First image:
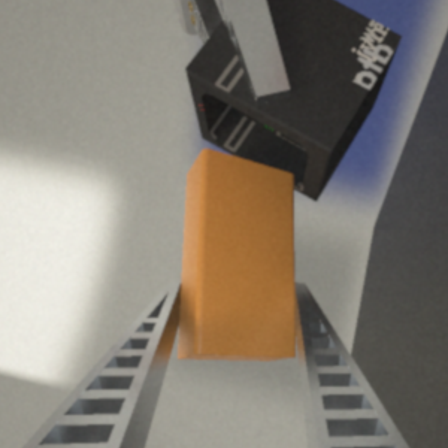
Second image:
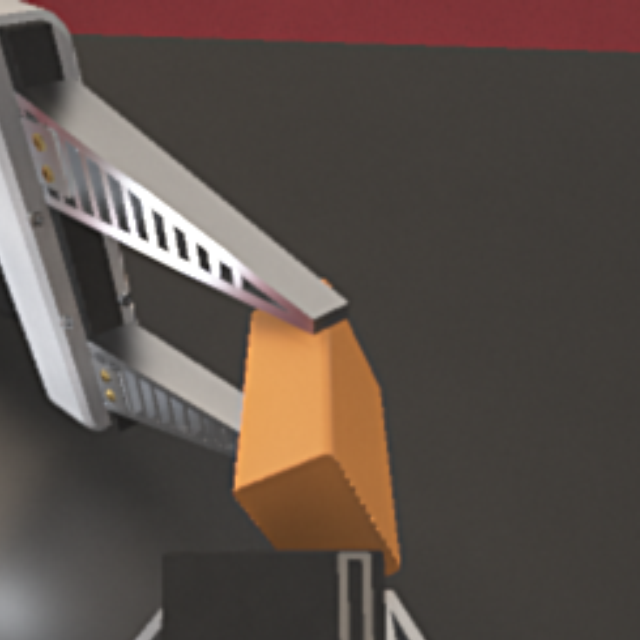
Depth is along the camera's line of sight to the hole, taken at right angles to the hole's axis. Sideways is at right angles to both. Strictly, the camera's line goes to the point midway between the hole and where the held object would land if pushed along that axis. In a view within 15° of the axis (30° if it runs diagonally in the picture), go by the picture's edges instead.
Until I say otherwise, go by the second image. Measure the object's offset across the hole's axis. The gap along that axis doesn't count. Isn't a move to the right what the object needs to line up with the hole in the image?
No
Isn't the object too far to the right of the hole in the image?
Yes
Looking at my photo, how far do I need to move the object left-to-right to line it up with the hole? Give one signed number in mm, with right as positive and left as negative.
-8 mm
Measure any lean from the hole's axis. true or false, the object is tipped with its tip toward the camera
true
